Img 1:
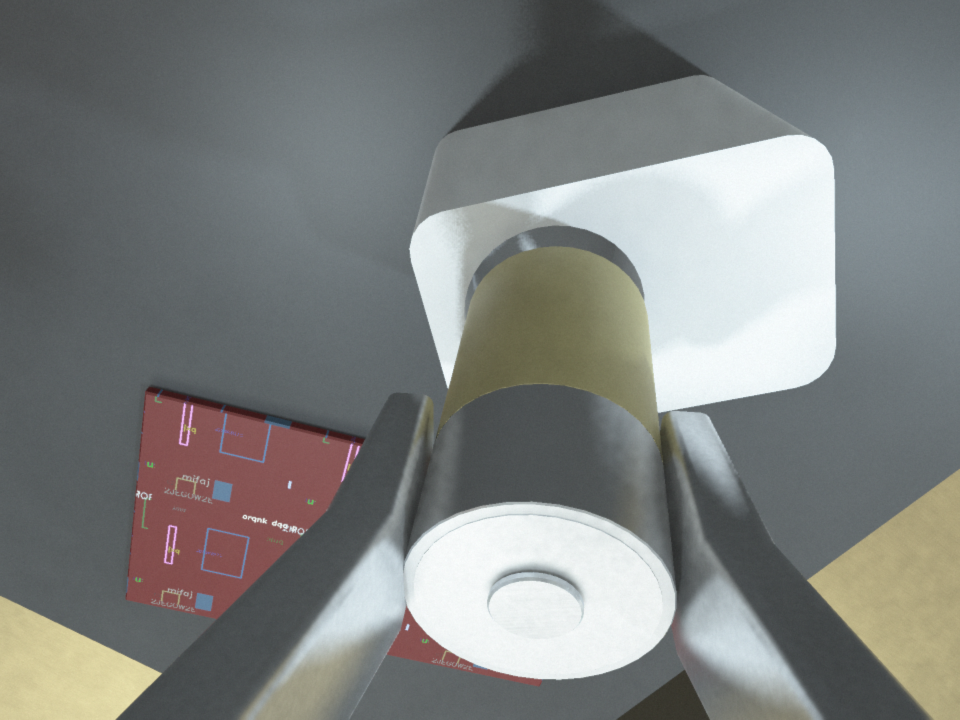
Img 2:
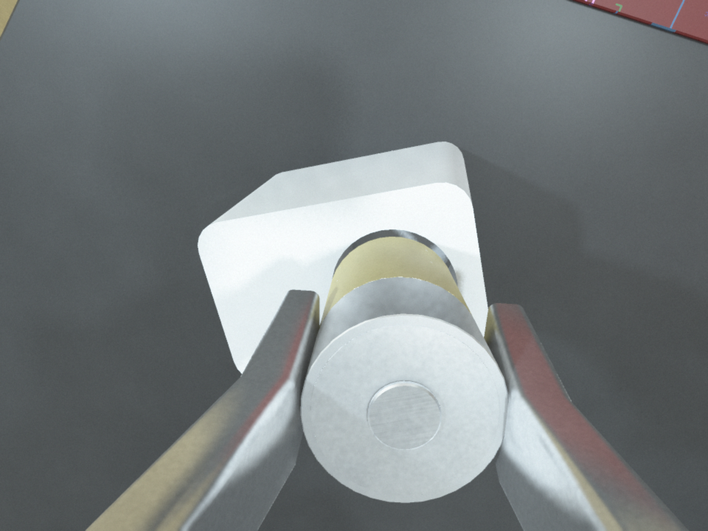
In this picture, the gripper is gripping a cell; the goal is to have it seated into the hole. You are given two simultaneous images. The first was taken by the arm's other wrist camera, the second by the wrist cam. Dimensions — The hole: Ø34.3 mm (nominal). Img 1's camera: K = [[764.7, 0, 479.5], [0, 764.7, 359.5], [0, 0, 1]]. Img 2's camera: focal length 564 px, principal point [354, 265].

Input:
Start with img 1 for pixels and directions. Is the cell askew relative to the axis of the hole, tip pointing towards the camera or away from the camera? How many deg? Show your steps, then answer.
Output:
Tip at [556, 326]
50 mm back along its center line: [540, 532]
If it were straight, that would be at [586, 499]
The difference has a component of 29.5 px away from the camera
At about 6.05 px/mm, that's 29.5 / 6.05 = 4.9 mm
Its rear end leans asin(4.9 / 50) = 6° that way, so its tip points towards the camera
=> Towards, 6 deg
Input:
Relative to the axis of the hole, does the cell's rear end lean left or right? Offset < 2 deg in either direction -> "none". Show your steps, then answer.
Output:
Tip at [556, 326]
50 mm back along its center line: [540, 532]
If it were straight, that would be at [586, 499]
The difference has a component of 51.3 px left
At about 7.77 px/mm, that's 51.3 / 7.77 = 6.6 mm
Its rear end leans asin(6.6 / 50) = 8° that way, so its tip points right
=> Left
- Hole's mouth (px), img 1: [554, 312]
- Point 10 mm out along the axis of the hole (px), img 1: [558, 335]
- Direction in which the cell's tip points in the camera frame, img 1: [0.12, -0.58, 0.81]
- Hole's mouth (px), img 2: [393, 289]
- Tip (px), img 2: [392, 298]
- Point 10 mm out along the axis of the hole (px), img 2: [390, 305]
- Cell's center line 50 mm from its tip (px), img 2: [401, 382]
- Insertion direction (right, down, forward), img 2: [0.15, -0.35, 0.92]
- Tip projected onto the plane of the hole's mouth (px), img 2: [393, 289]
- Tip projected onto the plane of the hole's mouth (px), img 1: [554, 312]
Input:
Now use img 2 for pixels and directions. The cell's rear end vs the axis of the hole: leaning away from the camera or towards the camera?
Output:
Towards
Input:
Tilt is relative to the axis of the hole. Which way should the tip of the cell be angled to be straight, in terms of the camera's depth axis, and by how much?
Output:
Toward the camera, 8°
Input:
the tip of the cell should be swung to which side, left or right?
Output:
right
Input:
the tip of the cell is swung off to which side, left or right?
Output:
left
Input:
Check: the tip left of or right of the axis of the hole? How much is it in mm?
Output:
0.0 mm
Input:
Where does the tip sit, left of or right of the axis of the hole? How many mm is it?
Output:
0.0 mm
